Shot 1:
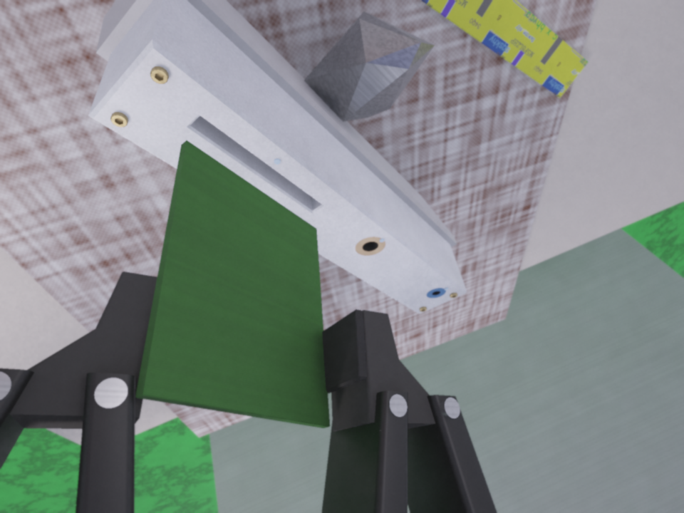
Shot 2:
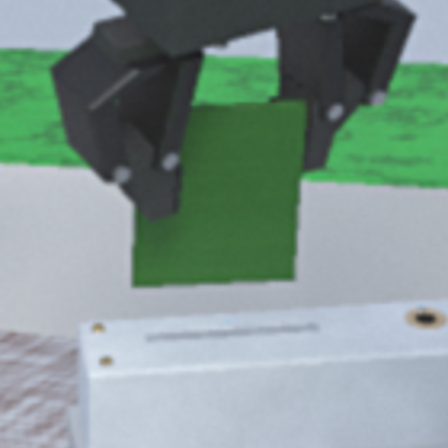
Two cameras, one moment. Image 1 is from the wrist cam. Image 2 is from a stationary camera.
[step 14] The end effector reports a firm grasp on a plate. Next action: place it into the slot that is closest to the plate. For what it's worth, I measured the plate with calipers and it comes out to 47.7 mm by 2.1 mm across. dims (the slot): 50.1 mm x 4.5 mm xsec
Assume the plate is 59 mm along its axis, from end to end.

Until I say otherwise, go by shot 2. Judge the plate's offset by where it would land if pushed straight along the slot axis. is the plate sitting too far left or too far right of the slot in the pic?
too far left
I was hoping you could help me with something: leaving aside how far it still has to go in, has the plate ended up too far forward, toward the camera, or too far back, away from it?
back
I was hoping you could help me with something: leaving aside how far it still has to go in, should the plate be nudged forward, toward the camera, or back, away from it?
forward
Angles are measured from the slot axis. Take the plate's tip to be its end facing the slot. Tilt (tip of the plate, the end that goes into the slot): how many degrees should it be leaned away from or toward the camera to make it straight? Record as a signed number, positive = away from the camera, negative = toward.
-3°
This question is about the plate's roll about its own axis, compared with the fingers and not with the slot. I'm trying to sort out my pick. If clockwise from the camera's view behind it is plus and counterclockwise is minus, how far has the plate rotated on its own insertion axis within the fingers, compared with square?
25°
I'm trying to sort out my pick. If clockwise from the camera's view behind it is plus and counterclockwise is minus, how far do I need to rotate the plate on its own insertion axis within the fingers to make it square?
-25°
